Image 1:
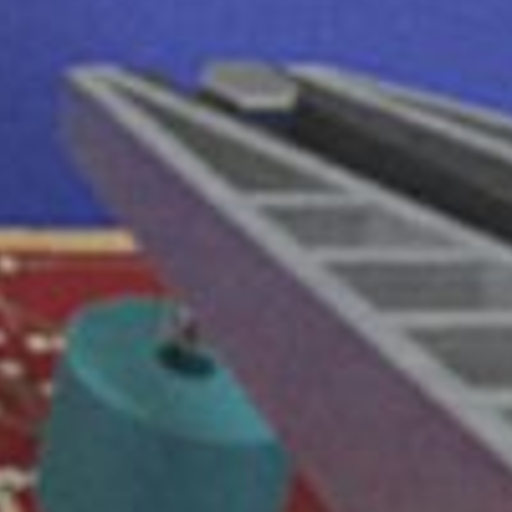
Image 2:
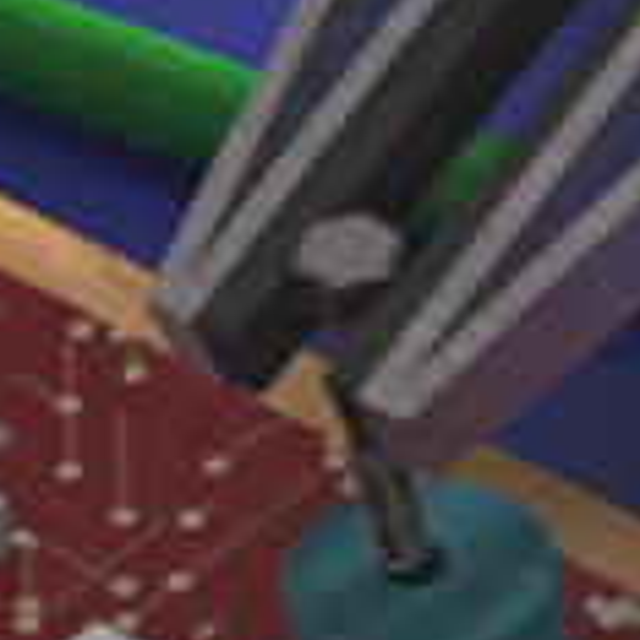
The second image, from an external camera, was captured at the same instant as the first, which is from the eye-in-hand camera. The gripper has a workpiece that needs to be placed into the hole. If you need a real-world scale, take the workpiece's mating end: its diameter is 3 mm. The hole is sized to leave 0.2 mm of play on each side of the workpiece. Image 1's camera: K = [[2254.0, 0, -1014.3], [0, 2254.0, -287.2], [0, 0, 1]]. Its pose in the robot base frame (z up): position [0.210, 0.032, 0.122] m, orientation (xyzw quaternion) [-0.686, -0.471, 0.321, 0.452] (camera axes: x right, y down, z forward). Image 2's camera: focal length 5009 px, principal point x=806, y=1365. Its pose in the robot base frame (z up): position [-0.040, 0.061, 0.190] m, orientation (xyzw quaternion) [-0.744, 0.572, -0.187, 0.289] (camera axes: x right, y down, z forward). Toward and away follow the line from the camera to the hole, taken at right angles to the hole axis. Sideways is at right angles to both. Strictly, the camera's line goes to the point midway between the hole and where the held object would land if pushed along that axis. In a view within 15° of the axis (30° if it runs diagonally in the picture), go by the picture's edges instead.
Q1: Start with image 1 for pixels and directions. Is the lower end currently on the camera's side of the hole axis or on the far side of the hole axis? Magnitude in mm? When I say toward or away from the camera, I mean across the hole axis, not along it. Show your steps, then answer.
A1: Image 1: lower end at x=188, y=336, hole at x=186, y=361
Image 2: lower end at x=399, y=550, hole at x=416, y=564
Let g be the gap along the axis, d the offset away from image 1's camera, and s the offset to the right in image 1
s ≈ -0.2 mm
In image 1 it looks 1.5 mm out along the axis: 0.83 g + 0.56 d = 1.5
In image 2 it looks -0.7 mm across the axis (right is positive): -0.98 d - 0.22 s = -0.7
Solving: g = 1.3 mm, d = 0.8 mm
Final answer: 0.8 mm to the far side
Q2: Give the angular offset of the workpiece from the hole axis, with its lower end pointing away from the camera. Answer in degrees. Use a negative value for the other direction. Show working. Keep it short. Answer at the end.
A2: Lower end at x=188, y=336
10 mm back along its center line: x=221, y=197
If it were straight, that would be at x=221, y=198
The difference has a component of 1.3 px away from the camera
At about 8.64 px/mm, that's 1.3 / 8.64 = 0.2 mm
Its tail end leans asin(0.2 / 10) = 1° that way, so its lower end points towards the camera
Final answer: -1
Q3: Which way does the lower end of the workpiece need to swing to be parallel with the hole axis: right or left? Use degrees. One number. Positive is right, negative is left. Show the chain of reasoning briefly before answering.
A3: Lower end at x=188, y=336
10 mm back along its center line: x=221, y=197
If it were straight, that would be at x=221, y=198
The difference has a component of 0.6 px right
At about 19.58 px/mm, that's 0.6 / 19.58 = 0.0 mm
Its tail end leans asin(0.0 / 10) = 0° that way
Final answer: 0
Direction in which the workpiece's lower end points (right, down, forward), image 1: [0.00, 0.93, 0.37]
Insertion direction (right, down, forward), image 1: [0.01, 0.92, 0.38]
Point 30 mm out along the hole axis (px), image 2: x=339, y=41
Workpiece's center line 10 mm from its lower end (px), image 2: x=371, y=386
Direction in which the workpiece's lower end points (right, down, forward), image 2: [0.07, 0.64, 0.76]
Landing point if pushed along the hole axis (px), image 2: x=402, y=570
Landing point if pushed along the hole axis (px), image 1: x=184, y=353
